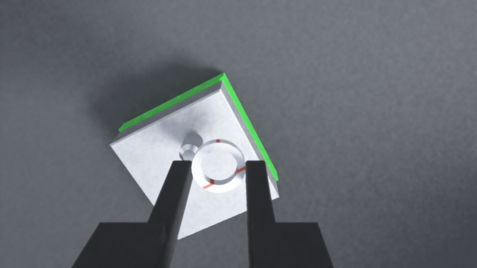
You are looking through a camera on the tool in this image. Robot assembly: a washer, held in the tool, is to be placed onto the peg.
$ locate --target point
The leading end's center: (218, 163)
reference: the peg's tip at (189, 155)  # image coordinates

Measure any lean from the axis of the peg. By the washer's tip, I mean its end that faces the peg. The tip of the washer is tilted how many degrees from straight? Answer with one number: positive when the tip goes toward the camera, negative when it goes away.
-6°

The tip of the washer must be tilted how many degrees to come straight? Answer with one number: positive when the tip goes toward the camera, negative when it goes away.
+6°

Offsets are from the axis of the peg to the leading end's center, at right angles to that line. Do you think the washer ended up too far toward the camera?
Yes

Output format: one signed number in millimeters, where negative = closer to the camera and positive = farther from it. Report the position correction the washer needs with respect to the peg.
4

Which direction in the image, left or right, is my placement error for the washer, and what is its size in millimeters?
Right, 14 mm

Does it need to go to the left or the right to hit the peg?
left

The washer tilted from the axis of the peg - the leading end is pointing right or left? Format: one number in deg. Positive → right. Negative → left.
-2

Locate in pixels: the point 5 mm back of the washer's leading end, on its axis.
(218, 167)

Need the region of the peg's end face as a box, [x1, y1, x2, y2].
[182, 149, 195, 161]

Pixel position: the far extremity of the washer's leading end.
(213, 186)

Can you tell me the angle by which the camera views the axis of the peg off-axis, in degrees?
27

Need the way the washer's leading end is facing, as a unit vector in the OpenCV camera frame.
[-0.05, -0.30, 0.95]

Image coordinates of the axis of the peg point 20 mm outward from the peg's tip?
(182, 176)

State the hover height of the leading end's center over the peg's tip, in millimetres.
9

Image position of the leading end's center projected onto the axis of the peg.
(186, 165)

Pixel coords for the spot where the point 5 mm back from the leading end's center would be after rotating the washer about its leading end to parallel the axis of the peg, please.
(218, 168)

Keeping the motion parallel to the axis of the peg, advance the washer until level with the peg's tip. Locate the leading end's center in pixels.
(220, 154)

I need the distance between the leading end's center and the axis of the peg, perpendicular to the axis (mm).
15
